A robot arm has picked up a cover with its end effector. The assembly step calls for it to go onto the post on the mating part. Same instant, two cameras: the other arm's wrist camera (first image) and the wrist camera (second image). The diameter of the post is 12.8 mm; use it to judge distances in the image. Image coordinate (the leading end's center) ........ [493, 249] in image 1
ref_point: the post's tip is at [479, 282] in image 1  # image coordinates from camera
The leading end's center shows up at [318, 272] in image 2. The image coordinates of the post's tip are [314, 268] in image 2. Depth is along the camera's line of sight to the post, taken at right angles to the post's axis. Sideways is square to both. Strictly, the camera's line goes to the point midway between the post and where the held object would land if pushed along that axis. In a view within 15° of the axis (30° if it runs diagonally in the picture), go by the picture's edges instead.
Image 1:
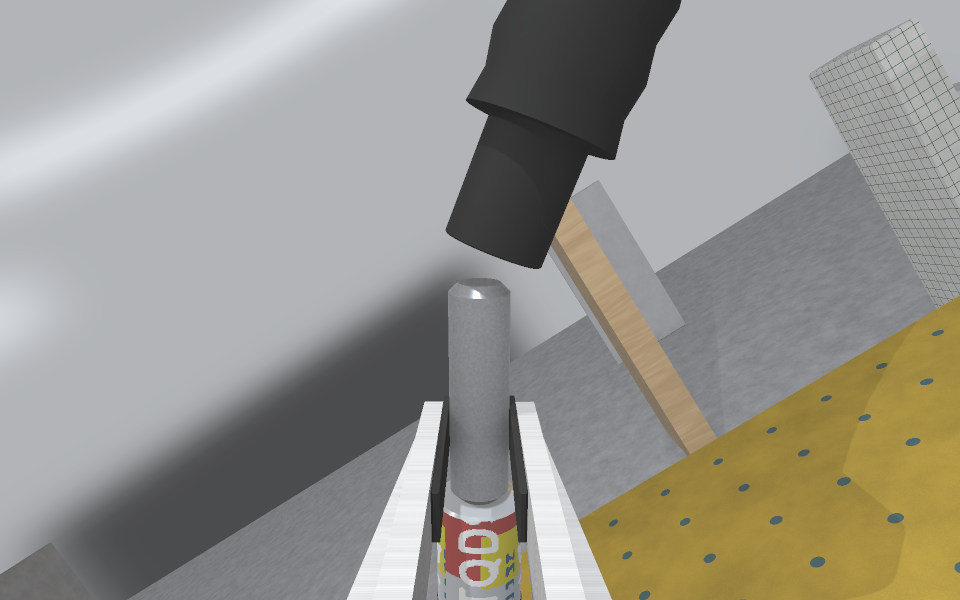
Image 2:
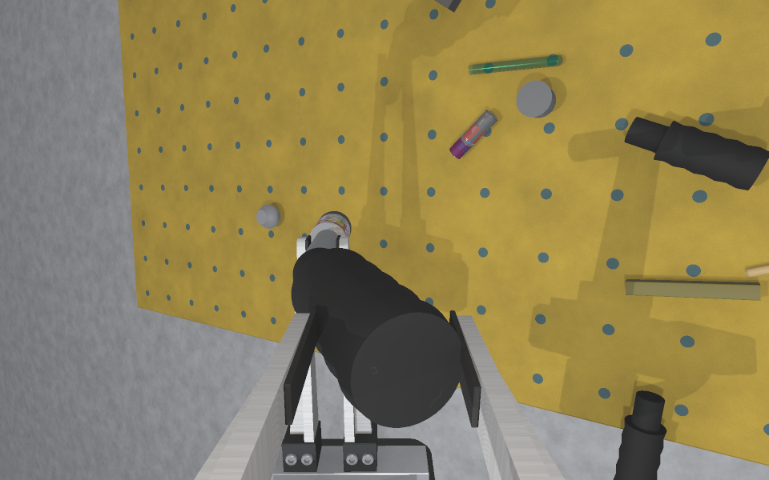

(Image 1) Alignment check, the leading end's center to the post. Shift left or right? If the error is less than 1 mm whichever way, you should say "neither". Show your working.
Leading end at [493, 249], post at [479, 282]
Gap along the axis ≈ 6.6 mm
Pushed straight on, it lands at [492, 282]
Its miss has a component of 13.5 px right
Scale that way ≈ 4.94 px/mm
Offset = 13.5 / 4.94 = 2.7 mm
Answer: Left

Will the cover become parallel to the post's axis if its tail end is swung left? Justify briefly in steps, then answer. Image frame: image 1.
Leading end at [493, 249]
30 mm back along its center line: [551, 103]
If it were straight, that would be at [493, 91]
The difference has a component of 57.6 px right
At about 5.3 px/mm, that's 57.6 / 5.3 = 10.9 mm
Its tail end leans asin(10.9 / 30) = 21° that way, so its leading end points left
Answer: Yes

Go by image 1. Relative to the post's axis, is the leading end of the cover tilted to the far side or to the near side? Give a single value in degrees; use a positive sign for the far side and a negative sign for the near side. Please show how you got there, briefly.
If it were straight, the cover would be seen about 82° from end-on
It's seen about 84° from end-on
Its tail end leans 84 - 82 = 2° to the far side, so its leading end points to the near side
Answer: -2
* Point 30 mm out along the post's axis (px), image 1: [479, 127]
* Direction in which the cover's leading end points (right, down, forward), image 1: [-0.36, 0.91, 0.20]
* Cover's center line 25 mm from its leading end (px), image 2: [335, 291]
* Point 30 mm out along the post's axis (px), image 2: [301, 292]
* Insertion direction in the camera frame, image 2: [0.00, -0.24, 0.97]
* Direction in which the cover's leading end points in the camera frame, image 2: [-0.36, -0.20, 0.91]
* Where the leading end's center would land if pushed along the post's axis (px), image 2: [320, 268]

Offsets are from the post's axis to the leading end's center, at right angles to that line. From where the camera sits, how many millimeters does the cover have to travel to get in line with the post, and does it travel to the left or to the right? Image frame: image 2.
2.5 mm, to the left

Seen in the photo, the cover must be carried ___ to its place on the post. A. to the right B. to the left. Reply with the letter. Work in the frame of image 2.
B
